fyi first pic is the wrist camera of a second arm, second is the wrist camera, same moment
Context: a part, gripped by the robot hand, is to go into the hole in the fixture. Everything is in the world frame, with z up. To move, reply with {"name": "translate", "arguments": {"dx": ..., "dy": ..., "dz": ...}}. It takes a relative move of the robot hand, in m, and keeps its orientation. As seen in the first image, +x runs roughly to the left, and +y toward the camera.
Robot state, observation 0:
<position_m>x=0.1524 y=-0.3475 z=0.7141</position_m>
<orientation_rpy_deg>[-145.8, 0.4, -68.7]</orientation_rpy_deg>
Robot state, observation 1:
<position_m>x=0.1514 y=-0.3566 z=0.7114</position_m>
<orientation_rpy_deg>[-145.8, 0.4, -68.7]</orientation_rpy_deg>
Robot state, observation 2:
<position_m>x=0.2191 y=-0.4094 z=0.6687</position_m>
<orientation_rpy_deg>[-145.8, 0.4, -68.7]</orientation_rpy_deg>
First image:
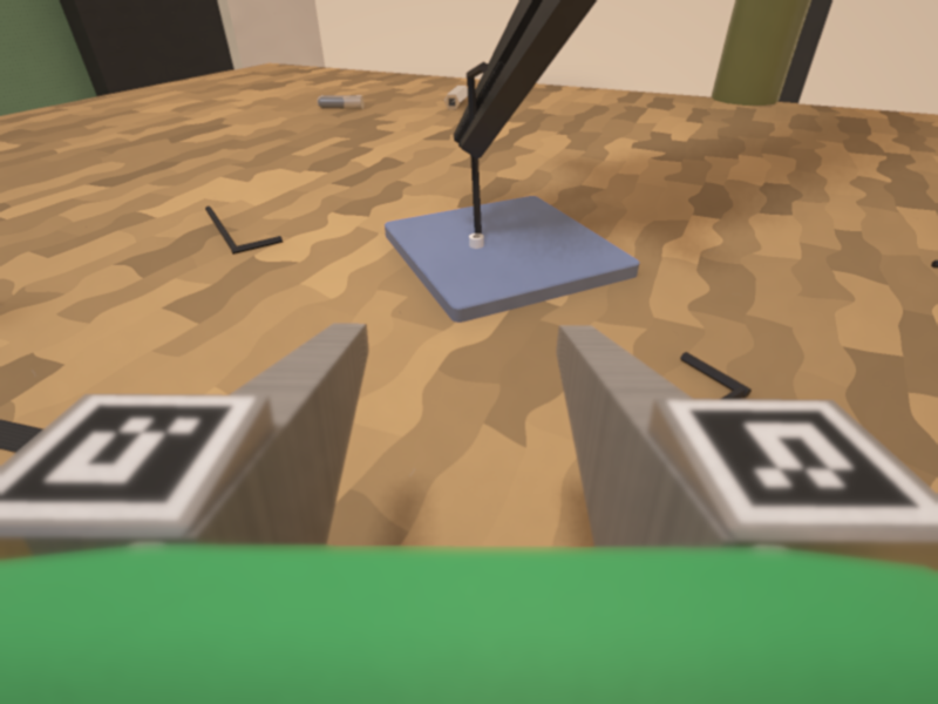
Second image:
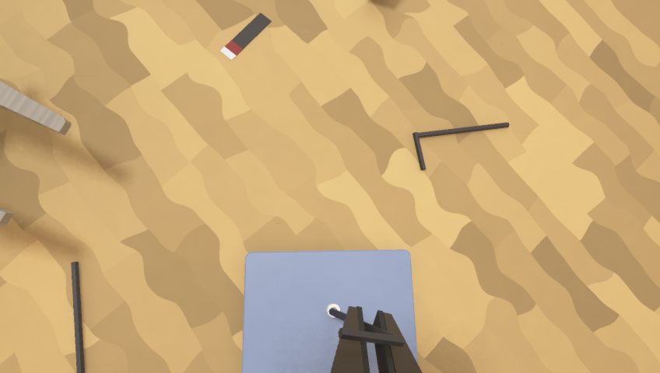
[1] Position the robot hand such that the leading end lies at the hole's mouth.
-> {"name": "translate", "arguments": {"dx": 0.0009, "dy": -0.0011, "dz": -0.0018}}
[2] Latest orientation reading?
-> [-145.8, 0.4, -68.7]
